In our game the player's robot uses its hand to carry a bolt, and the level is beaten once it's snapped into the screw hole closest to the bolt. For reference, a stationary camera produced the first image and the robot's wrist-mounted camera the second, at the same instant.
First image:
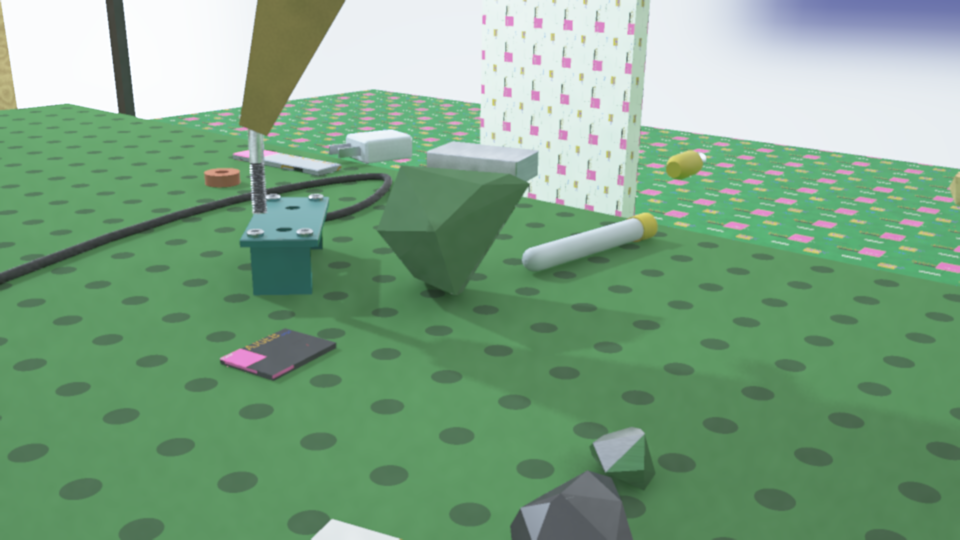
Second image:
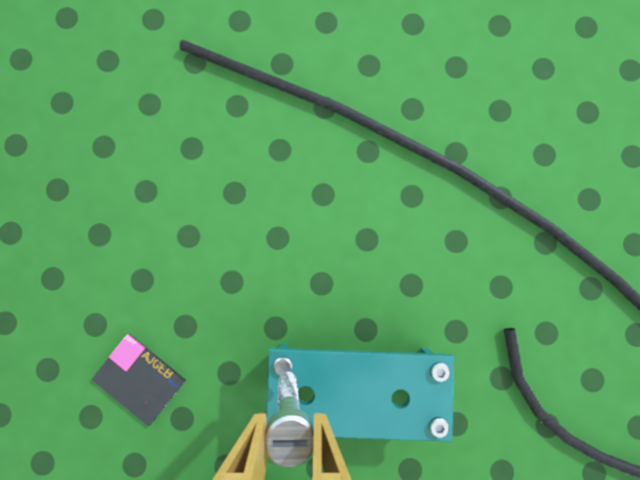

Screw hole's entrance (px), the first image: (284, 229)
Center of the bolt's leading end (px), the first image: (260, 213)
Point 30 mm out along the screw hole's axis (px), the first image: (280, 157)
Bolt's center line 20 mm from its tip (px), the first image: (257, 162)
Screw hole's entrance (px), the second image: (305, 395)
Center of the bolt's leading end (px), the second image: (287, 380)
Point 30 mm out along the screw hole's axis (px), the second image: (300, 440)
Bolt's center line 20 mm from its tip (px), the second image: (288, 406)
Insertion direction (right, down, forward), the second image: [0.00, 0.05, 1.00]
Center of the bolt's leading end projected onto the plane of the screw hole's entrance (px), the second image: (289, 371)
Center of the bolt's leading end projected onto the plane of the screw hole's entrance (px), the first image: (261, 234)
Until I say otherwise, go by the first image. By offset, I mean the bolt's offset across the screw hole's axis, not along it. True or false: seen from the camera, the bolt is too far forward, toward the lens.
True
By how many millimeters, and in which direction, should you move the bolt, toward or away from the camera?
4.9 mm away from the camera
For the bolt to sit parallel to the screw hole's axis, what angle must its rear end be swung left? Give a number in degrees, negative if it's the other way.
0
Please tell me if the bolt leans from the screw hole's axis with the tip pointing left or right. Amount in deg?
0 degrees
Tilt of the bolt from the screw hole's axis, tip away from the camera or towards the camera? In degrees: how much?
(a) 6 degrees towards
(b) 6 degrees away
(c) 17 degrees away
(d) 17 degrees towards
a
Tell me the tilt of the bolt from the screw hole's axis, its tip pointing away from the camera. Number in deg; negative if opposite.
-6
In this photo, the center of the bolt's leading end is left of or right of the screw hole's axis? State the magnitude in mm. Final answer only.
9.1 mm left
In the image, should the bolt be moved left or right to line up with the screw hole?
Right
